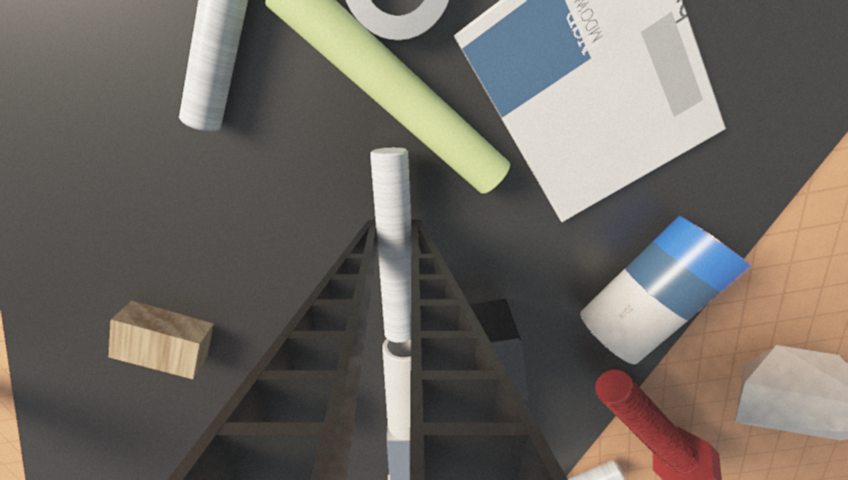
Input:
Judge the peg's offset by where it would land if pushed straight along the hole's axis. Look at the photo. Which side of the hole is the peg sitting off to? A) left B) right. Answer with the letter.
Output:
A
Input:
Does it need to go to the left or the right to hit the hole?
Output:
right
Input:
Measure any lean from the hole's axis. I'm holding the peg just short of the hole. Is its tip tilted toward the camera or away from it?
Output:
Toward the camera.
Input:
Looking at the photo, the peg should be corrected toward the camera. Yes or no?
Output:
Yes
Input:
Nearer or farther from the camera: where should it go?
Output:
nearer
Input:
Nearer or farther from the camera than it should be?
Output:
farther
